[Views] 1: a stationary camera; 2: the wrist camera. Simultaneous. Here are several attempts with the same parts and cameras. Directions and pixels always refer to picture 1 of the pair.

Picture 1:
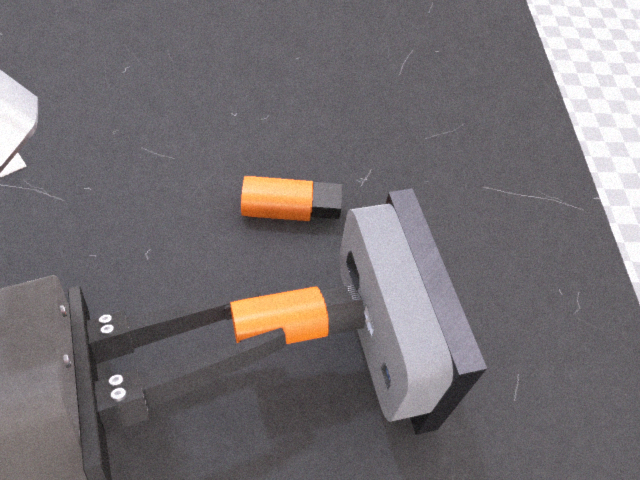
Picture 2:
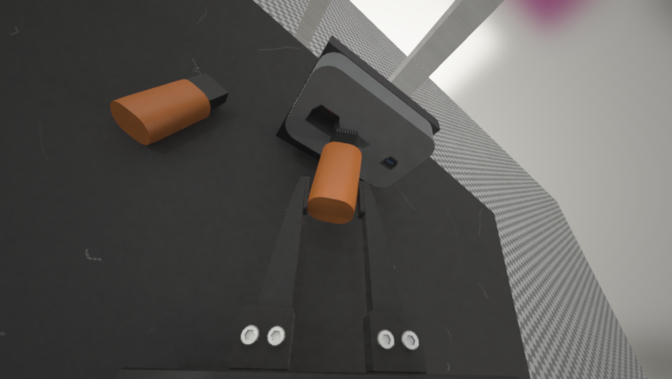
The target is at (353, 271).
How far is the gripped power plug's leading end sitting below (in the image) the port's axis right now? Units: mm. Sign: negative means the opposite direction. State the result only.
15.7
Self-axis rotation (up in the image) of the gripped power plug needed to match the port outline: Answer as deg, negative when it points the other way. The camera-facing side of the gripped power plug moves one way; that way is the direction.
-27
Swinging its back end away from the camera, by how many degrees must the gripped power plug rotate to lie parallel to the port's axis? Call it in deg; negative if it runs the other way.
0
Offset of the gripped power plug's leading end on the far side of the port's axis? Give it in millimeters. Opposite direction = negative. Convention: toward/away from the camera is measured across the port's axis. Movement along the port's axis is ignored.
-6.4

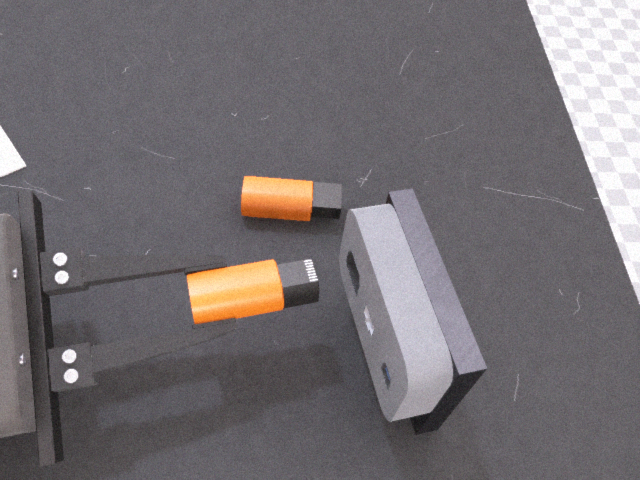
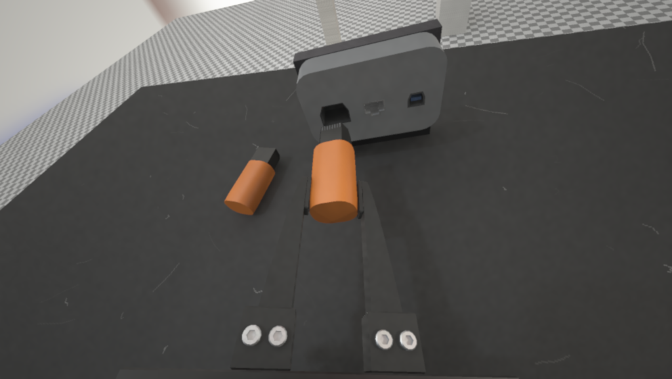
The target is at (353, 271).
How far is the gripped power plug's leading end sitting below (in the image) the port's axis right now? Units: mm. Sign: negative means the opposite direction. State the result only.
0.0
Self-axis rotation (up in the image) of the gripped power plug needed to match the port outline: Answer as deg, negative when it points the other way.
-3
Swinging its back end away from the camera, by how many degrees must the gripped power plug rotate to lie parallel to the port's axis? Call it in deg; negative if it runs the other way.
0
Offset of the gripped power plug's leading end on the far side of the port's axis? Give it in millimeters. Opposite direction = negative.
0.0

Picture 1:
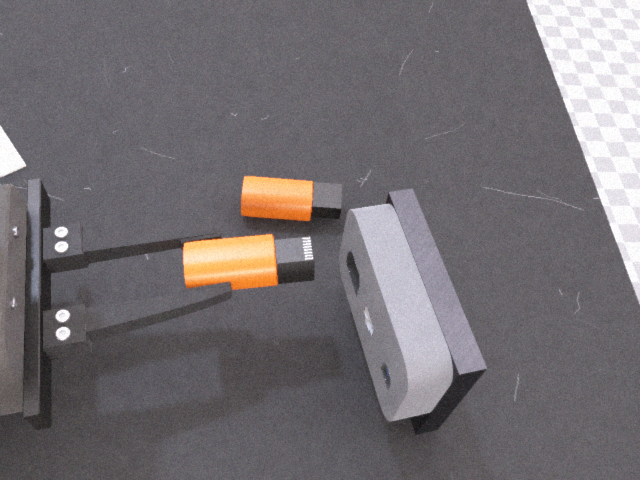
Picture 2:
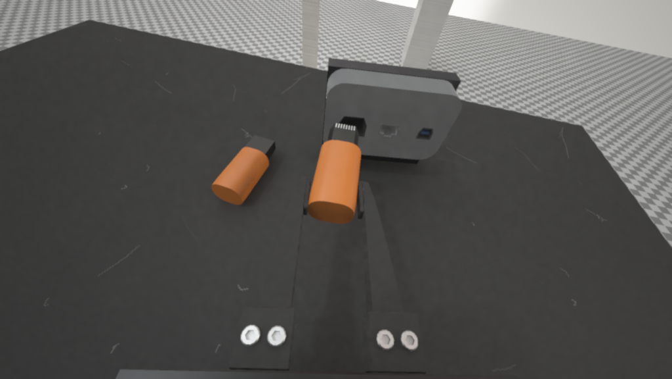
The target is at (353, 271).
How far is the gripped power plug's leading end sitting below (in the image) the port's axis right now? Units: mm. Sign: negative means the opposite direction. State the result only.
-10.2
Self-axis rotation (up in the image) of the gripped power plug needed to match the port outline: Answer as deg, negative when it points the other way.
0
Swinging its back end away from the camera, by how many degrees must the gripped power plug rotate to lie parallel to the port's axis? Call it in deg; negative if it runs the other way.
-6
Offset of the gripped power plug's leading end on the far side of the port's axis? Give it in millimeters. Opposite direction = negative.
-3.6

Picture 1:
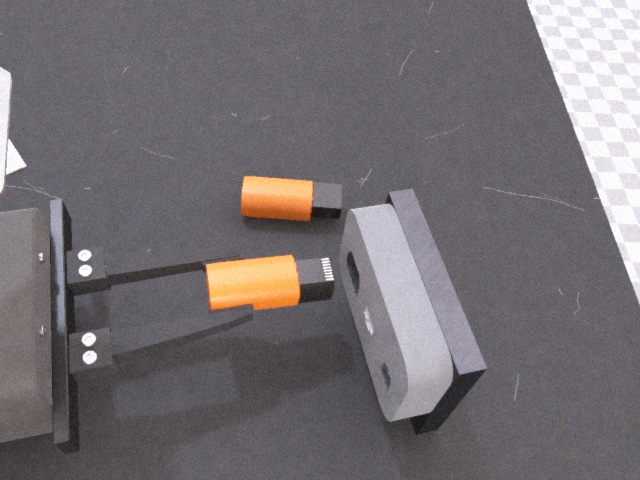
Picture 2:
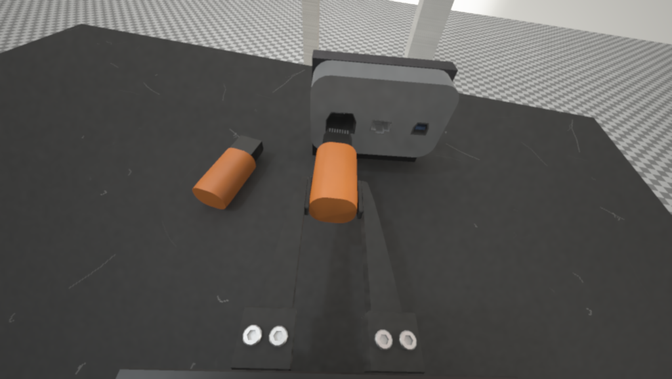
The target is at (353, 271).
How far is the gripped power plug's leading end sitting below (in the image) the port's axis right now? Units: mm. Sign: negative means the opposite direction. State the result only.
0.3
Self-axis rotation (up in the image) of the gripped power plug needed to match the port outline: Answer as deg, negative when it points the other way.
2
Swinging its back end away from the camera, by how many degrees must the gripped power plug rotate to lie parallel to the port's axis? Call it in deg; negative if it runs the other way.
2
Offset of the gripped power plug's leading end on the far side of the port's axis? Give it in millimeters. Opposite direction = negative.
4.4

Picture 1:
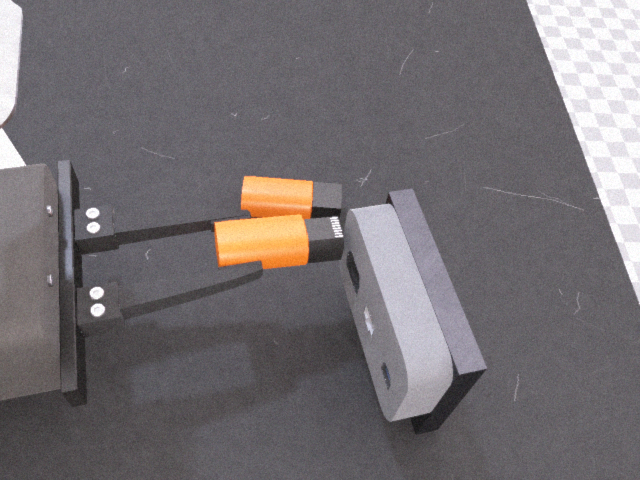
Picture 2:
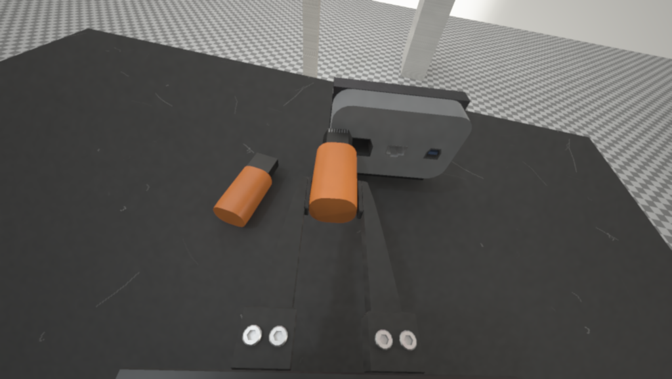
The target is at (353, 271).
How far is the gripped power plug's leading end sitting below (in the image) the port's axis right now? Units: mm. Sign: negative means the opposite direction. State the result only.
-17.6
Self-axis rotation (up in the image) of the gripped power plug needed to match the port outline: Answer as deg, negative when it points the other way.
-3
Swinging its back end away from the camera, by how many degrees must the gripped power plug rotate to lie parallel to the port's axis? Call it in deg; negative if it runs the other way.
2

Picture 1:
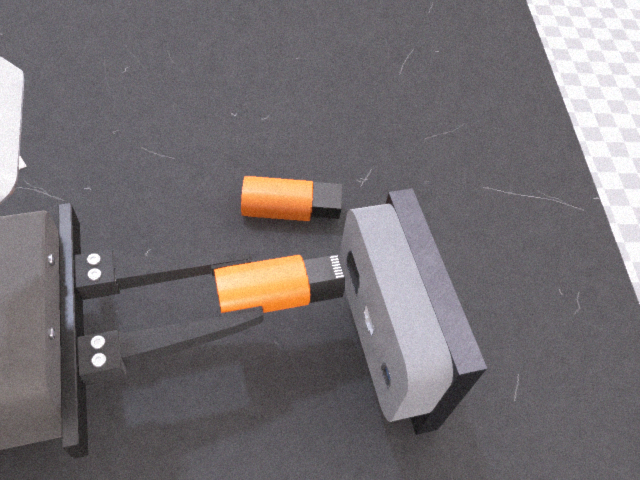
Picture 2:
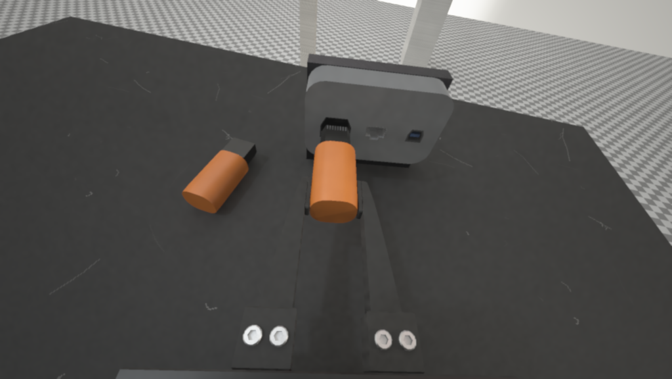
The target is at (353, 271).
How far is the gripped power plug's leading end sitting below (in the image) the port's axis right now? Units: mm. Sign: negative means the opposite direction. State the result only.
0.0
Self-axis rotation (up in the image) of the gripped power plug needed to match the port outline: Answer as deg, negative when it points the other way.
0
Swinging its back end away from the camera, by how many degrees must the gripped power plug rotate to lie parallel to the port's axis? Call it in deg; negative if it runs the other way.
0
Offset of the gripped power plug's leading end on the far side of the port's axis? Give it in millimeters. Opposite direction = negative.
0.0
